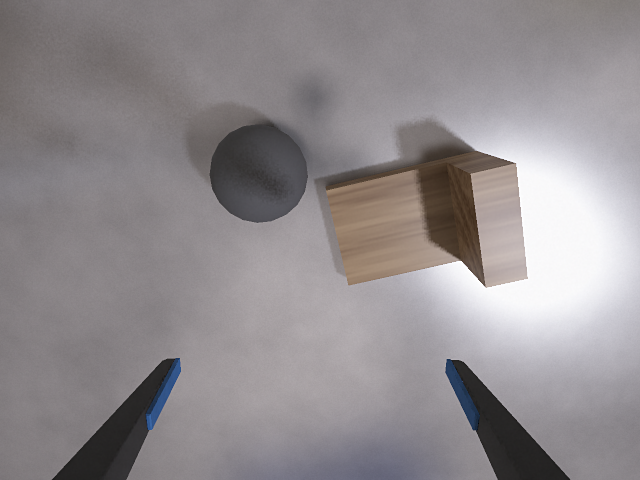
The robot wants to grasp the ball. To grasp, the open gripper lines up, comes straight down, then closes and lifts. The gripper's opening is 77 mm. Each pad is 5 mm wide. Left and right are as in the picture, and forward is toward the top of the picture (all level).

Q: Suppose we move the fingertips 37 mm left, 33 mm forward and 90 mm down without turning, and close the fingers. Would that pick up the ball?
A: No.

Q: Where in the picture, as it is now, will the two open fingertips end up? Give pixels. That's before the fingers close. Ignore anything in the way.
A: (150, 191) and (317, 192)

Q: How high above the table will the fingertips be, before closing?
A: 47 mm

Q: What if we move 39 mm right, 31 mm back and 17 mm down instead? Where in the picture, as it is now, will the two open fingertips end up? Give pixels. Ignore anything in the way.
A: (316, 414) and (536, 414)

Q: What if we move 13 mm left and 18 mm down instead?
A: (158, 333) and (392, 334)

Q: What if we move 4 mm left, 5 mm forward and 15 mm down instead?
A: (181, 322) and (422, 323)

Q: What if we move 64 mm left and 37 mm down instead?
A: (35, 308) and (245, 309)

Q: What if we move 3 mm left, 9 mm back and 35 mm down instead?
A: (203, 332) and (410, 333)

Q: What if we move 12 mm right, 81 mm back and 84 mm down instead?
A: (263, 405) and (409, 406)

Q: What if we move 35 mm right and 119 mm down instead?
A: (307, 239) and (447, 240)
